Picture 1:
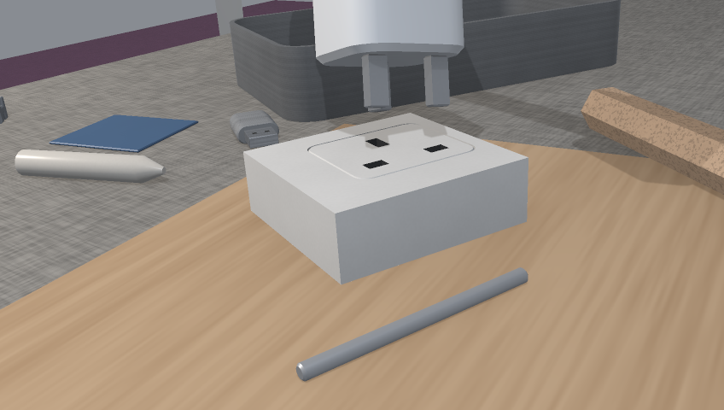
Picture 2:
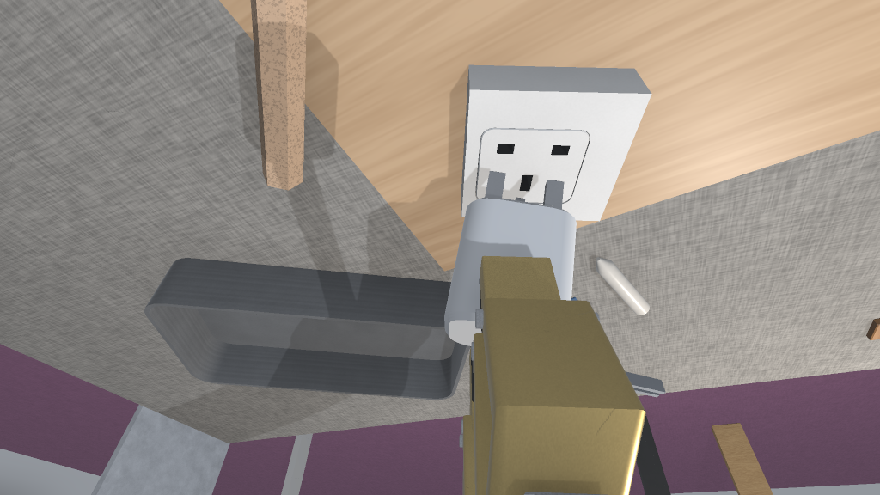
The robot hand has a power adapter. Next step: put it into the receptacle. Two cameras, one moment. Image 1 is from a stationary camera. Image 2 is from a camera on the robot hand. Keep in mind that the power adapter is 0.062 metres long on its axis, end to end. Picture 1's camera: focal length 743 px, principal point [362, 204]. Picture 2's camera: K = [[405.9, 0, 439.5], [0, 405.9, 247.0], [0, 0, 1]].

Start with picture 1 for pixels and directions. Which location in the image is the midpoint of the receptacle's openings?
[389, 148]
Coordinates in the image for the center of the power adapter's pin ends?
[391, 109]
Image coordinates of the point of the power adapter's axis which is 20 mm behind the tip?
[388, 45]
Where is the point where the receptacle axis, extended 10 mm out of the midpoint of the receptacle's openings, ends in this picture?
[388, 117]
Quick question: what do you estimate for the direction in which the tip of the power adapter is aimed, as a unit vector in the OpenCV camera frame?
[0.05, 1.00, 0.07]
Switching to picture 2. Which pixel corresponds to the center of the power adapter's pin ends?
[521, 192]
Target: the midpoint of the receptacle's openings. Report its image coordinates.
[529, 169]
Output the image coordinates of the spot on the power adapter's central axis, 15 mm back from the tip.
[517, 223]
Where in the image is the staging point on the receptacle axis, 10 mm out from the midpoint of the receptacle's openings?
[531, 184]
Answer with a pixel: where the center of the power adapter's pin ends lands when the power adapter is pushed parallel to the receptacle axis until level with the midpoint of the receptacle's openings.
[519, 175]
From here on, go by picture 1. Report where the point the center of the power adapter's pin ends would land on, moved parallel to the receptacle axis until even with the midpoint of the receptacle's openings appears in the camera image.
[393, 143]
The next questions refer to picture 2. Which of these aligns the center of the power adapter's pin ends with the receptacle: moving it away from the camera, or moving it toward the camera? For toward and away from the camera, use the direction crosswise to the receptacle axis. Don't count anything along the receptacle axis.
toward
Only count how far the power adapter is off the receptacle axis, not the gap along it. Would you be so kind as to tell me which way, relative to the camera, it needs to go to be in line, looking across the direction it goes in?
Toward the camera
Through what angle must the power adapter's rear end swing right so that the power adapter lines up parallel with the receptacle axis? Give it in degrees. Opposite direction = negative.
14.3
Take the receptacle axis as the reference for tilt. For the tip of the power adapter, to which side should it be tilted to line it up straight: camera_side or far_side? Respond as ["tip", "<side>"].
["tip", "far_side"]
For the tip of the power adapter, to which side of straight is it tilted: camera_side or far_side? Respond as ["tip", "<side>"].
["tip", "camera_side"]
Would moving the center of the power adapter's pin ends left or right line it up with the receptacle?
right
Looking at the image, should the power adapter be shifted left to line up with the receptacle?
No
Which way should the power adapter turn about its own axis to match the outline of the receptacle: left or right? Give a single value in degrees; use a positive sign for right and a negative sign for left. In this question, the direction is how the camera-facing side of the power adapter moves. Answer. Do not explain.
0.0
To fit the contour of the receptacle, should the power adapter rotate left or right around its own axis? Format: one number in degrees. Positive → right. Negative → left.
0.0
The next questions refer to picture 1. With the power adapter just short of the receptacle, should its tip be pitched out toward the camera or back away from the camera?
Back away from the camera
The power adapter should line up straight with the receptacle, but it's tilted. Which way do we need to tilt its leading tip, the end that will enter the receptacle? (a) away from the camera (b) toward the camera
a
